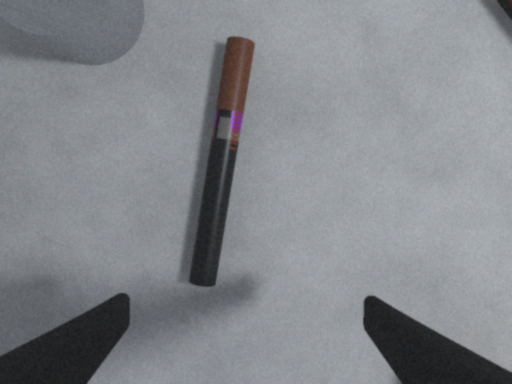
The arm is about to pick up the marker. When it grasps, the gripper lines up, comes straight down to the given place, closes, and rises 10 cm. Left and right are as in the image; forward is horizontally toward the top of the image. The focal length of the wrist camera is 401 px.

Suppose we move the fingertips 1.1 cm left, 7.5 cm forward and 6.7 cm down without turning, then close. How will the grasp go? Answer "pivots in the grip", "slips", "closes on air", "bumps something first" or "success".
success
